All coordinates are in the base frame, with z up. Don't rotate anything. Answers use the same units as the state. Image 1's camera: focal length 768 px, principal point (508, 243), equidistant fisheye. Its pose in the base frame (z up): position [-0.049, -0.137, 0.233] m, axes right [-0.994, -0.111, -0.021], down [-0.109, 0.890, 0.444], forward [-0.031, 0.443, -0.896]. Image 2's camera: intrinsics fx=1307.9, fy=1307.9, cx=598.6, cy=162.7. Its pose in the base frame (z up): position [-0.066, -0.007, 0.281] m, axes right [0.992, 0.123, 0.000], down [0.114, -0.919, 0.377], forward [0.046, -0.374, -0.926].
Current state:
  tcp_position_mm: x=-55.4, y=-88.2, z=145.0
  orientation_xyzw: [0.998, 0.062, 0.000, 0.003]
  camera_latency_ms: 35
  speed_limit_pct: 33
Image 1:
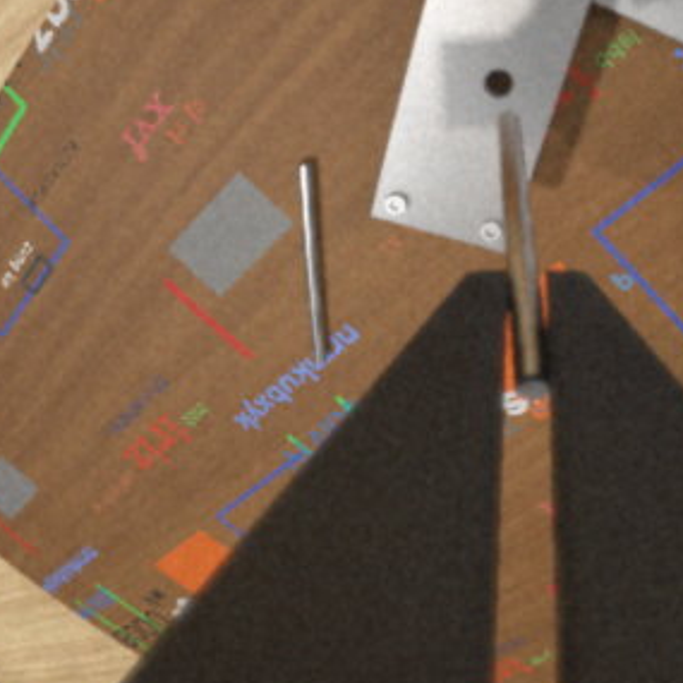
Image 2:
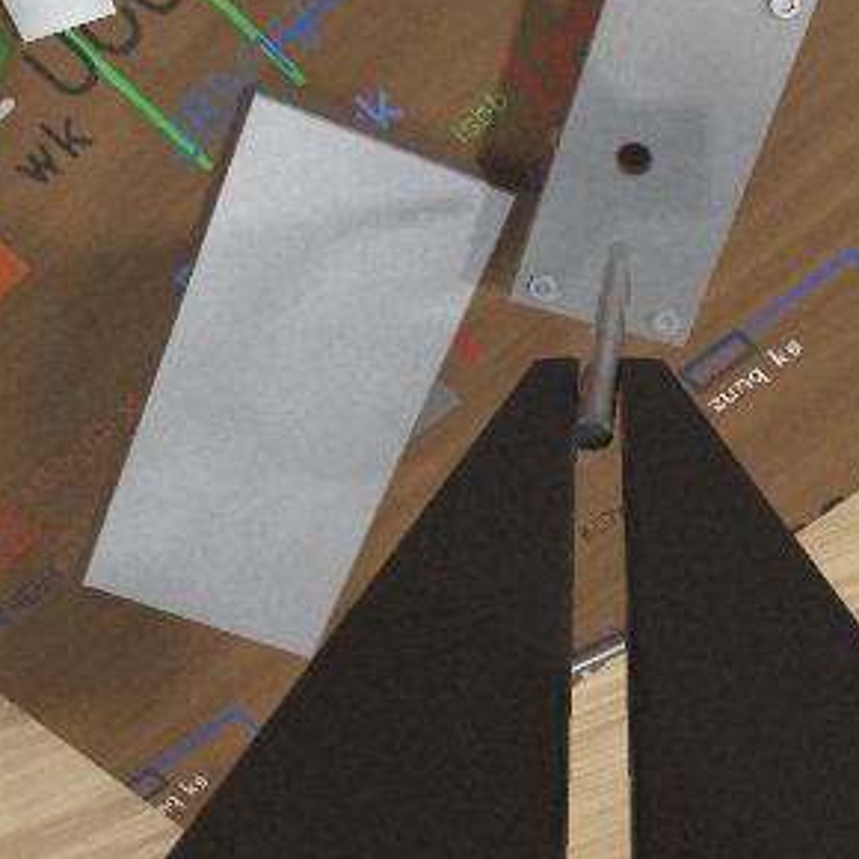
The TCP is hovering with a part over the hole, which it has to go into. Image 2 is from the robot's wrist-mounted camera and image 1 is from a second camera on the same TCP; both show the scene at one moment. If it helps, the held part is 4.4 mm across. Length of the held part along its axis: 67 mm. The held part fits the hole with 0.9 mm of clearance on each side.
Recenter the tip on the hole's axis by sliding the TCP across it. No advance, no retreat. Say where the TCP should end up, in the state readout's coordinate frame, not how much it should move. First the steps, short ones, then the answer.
Now at x=-55.4, y=-88.2, z=145.0
Move by x=2.6, y=2.3, z=0.0
x: -55.4 + 2.6 = -52.8
y: -88.2 + 2.3 = -85.9
z: 145.0 + 0.0 = 145.0
So: x=-52.8, y=-85.9, z=145.0
